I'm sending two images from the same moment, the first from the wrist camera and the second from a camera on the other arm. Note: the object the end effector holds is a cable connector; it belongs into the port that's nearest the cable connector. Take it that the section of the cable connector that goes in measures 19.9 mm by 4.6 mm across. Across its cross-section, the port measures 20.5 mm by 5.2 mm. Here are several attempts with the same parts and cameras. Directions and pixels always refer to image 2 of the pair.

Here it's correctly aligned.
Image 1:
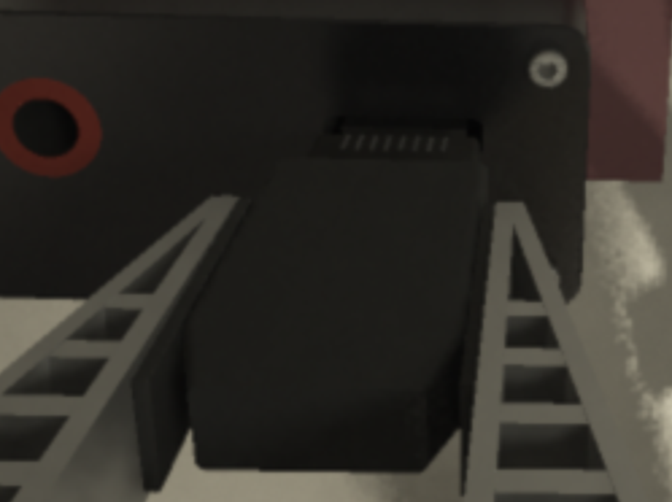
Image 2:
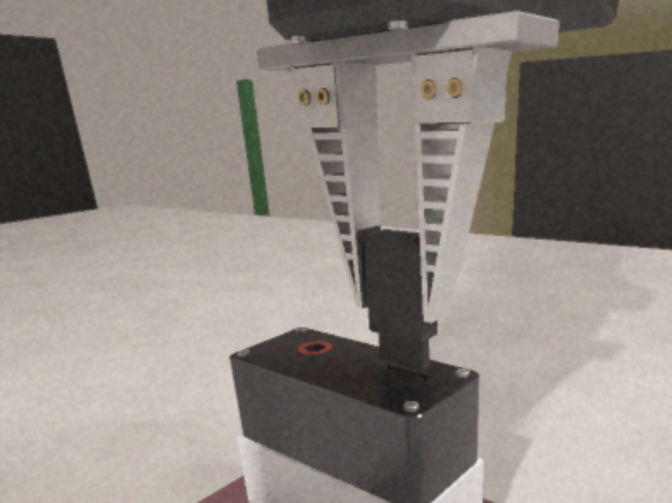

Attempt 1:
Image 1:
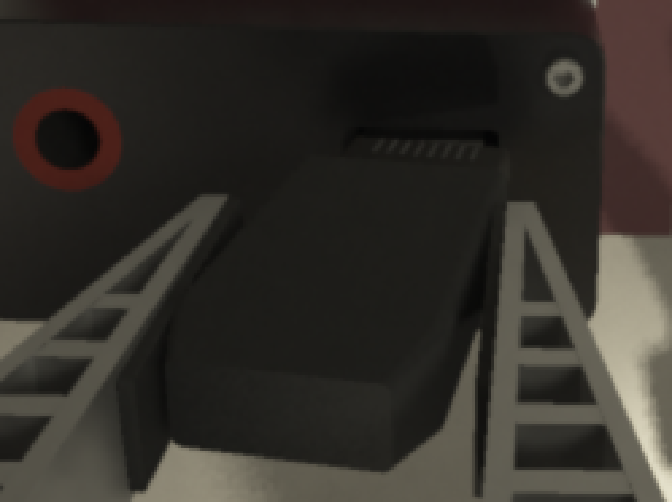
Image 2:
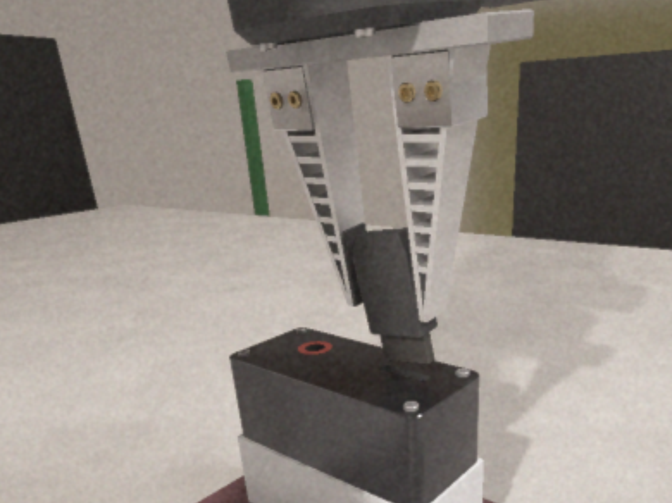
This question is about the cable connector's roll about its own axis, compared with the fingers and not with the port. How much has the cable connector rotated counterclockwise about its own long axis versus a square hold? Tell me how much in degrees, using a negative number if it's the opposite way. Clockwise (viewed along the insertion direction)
0

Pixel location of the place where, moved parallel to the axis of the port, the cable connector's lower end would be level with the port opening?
[410, 373]

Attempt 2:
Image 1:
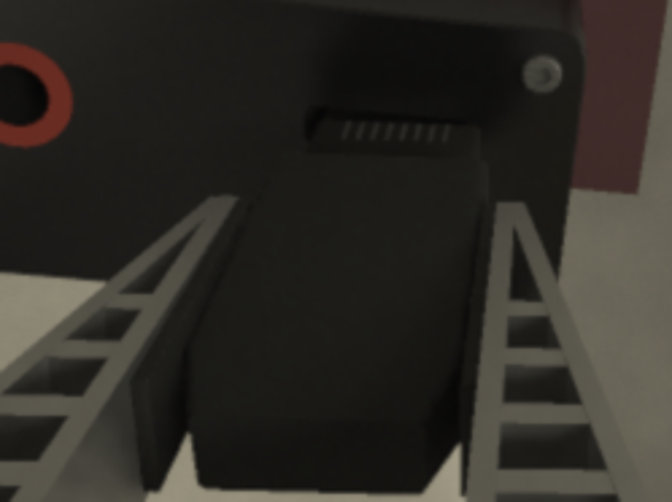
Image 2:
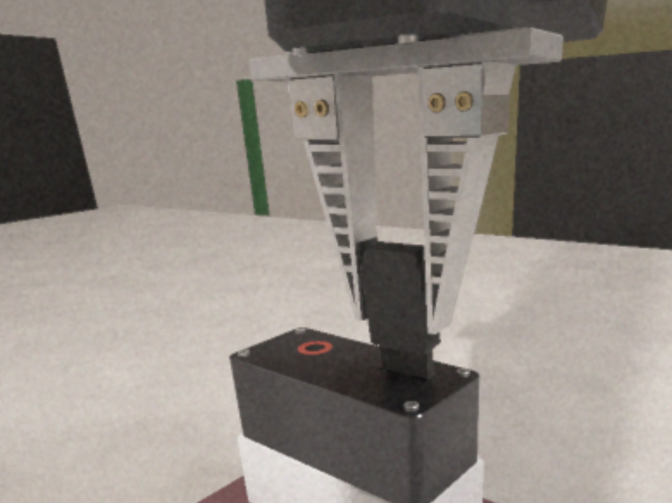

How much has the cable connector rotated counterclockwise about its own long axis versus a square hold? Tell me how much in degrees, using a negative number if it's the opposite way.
0

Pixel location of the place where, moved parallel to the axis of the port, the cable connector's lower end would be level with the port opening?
[408, 374]

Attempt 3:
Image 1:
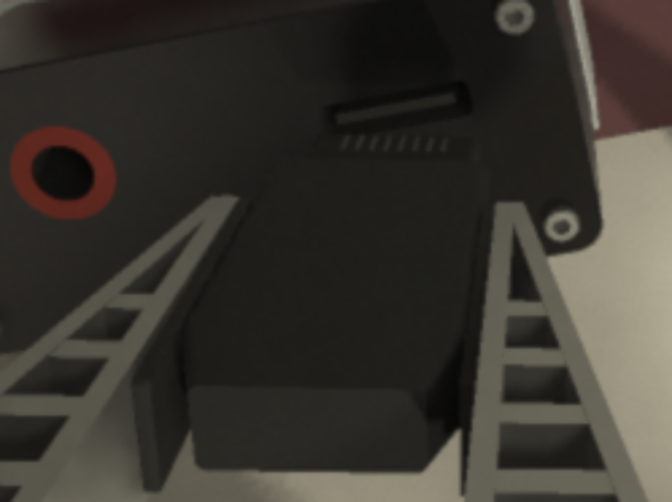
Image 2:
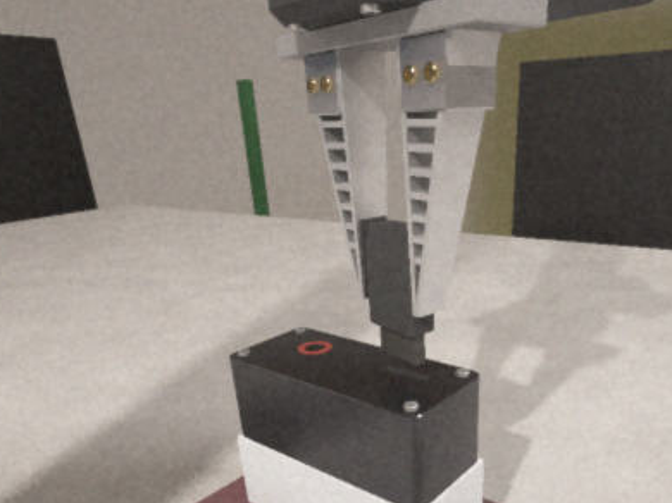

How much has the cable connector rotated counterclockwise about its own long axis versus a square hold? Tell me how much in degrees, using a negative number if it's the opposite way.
0

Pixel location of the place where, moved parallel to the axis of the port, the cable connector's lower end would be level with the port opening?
[403, 375]

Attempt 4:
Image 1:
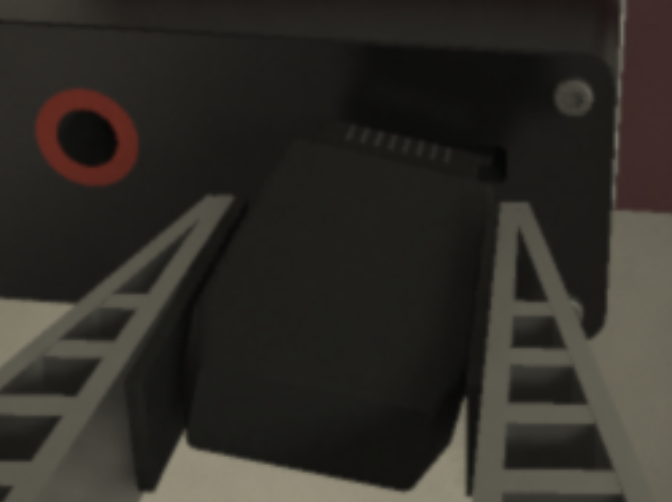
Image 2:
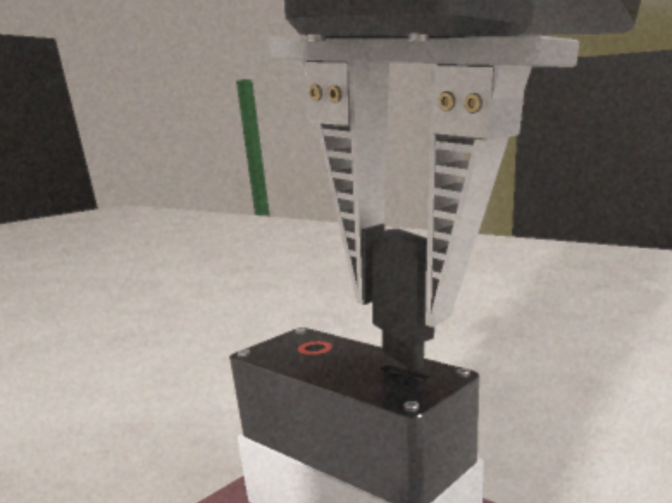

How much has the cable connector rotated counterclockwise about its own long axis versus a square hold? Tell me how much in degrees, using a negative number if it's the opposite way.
-14

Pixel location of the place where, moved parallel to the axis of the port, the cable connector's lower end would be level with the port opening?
[402, 368]

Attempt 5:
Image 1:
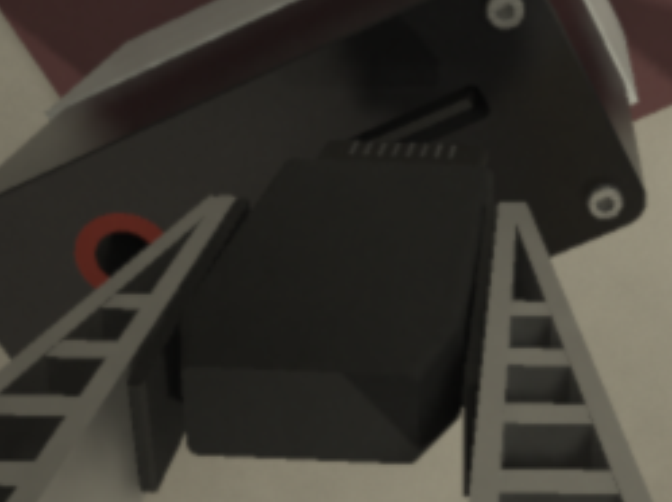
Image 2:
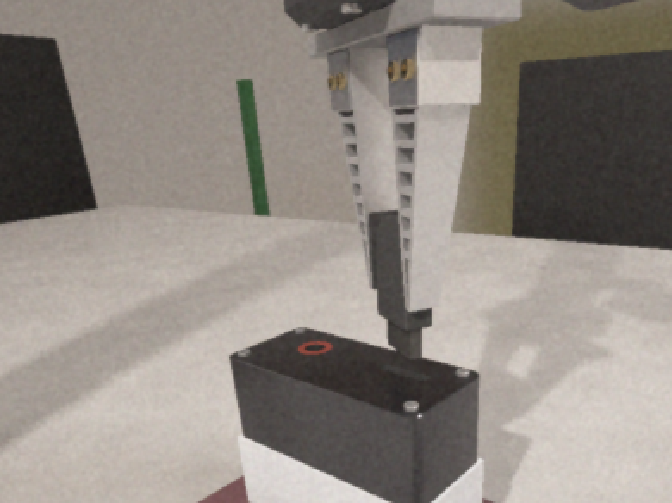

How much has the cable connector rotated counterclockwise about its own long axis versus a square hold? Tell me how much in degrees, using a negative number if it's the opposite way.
0

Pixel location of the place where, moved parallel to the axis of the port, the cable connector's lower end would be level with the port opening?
[404, 372]
